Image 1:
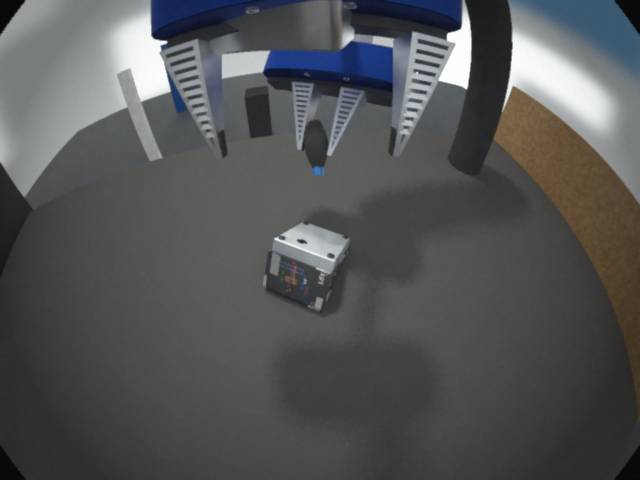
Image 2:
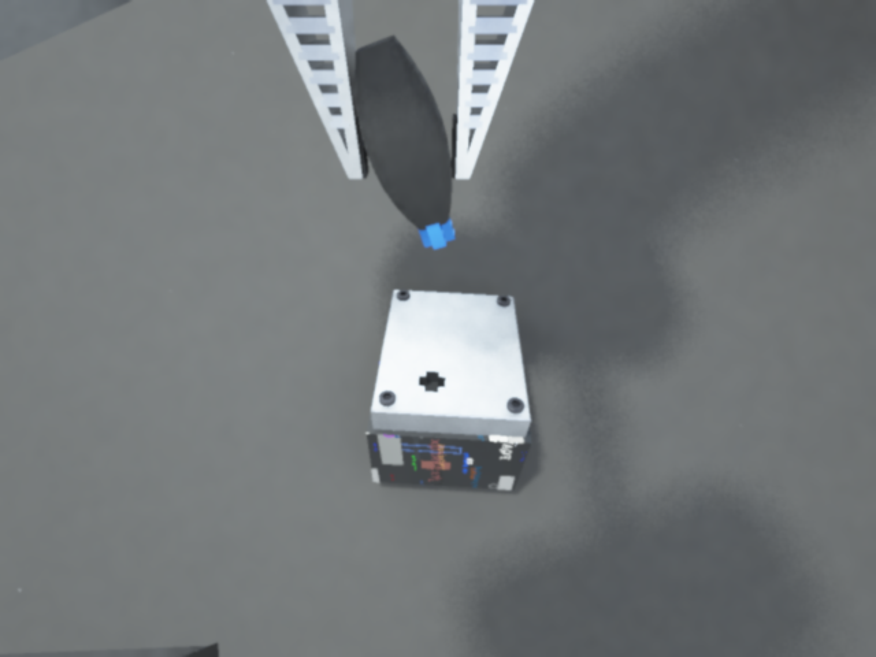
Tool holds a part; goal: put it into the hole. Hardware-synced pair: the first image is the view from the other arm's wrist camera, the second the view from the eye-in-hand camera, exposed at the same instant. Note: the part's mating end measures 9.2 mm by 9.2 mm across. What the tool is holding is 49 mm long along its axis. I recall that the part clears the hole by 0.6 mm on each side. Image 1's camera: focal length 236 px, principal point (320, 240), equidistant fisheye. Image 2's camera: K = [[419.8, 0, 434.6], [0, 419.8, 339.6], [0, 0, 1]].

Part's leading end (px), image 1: (318, 175)
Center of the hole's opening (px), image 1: (302, 241)
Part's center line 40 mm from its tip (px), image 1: (315, 131)
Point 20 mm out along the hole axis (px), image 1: (306, 222)
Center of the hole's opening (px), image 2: (432, 381)
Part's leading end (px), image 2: (439, 240)
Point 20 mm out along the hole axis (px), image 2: (433, 346)
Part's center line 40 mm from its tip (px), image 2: (390, 90)
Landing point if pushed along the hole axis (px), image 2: (432, 382)
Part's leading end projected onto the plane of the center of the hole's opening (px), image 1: (302, 241)

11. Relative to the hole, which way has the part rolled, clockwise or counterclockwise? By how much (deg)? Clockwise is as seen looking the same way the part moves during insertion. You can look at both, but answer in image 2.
Counterclockwise, 3.3 degrees

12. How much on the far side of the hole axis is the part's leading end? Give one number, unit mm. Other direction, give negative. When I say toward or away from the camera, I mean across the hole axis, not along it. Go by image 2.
0

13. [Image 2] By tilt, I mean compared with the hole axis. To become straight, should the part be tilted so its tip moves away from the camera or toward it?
It should be tilted so its tip moves away from the camera.

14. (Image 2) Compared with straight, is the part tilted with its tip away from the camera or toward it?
It's tilted with its tip toward the camera.

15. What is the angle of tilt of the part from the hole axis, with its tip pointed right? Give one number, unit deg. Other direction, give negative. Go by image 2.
19.2

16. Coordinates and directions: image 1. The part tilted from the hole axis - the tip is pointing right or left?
Right

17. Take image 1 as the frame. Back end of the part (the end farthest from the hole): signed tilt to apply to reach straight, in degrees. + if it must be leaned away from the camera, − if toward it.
-8.1°

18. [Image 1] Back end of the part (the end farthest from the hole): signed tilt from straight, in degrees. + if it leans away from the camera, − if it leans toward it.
8.1°

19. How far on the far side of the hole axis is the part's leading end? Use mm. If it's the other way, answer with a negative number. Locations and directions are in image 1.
0
